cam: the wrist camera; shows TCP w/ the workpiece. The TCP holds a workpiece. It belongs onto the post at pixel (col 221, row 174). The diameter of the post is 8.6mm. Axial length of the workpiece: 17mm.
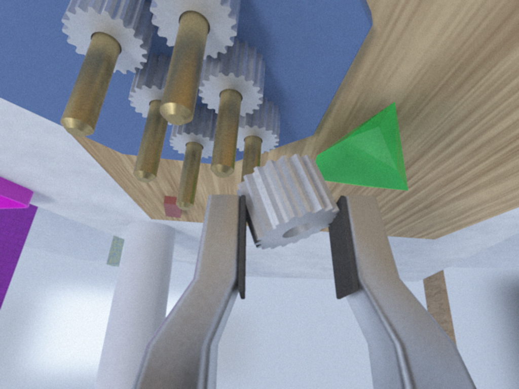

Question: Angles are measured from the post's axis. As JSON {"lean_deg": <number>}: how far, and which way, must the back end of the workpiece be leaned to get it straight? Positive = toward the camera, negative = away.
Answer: {"lean_deg": -5}
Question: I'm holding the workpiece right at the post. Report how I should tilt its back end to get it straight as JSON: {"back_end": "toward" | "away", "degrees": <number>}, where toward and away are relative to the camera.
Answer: {"back_end": "away", "degrees": 5}
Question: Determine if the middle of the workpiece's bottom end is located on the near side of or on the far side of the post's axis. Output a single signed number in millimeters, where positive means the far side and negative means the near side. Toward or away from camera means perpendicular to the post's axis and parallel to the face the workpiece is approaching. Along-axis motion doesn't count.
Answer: -13
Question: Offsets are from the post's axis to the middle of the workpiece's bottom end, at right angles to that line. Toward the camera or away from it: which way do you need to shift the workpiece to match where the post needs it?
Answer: Away
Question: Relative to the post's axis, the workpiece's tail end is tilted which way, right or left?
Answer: Right
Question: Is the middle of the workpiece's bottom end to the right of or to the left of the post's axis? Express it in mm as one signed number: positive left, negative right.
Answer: -18
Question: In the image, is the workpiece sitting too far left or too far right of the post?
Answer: Right
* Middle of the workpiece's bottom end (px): [276, 179]
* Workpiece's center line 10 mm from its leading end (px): [288, 207]
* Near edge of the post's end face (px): [221, 171]
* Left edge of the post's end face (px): [215, 174]
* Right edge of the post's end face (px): [228, 175]
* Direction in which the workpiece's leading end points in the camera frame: [-0.32, -0.85, 0.42]
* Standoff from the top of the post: 6 mm
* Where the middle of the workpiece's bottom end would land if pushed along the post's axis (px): [277, 161]
